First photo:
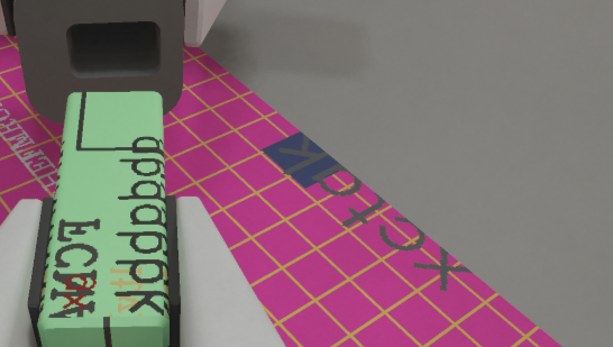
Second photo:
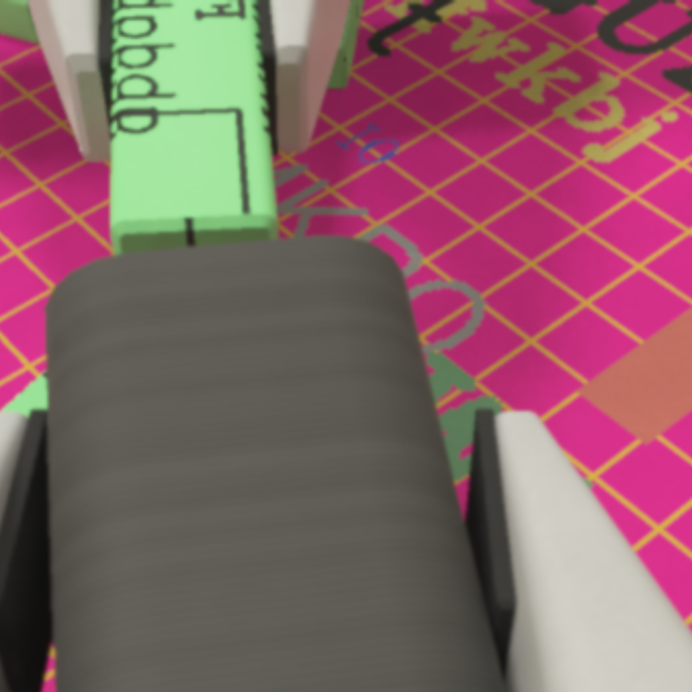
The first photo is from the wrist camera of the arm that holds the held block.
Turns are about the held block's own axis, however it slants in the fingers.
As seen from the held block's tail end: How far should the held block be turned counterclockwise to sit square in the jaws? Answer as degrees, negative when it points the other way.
0
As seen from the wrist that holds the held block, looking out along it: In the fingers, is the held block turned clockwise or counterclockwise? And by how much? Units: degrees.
0°
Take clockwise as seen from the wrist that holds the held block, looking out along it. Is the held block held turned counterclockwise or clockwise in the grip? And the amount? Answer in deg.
0°
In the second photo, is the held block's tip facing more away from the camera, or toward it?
toward
